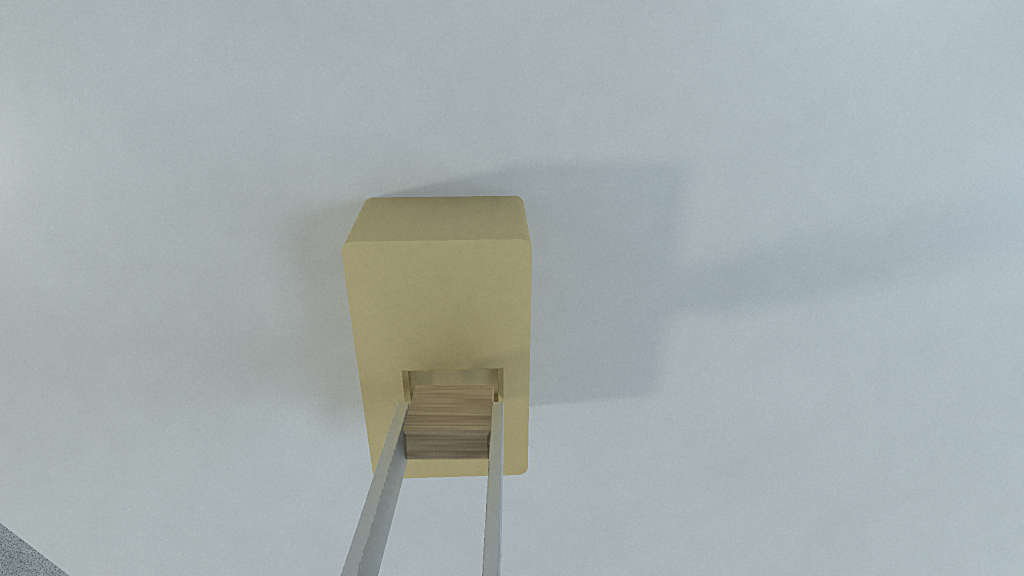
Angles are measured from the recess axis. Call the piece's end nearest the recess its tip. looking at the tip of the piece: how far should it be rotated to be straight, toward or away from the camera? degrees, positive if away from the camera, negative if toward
-7°

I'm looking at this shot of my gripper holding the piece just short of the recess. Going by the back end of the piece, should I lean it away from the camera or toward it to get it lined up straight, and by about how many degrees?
Away from the camera, 7°

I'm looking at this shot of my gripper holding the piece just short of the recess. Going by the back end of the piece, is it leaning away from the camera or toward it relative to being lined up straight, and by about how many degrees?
Toward the camera, 7°

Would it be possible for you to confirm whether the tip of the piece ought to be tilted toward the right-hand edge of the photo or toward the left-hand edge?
It ought to be tilted toward the left-hand edge.

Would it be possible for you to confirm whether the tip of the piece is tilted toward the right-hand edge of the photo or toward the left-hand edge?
It is tilted toward the right-hand edge.
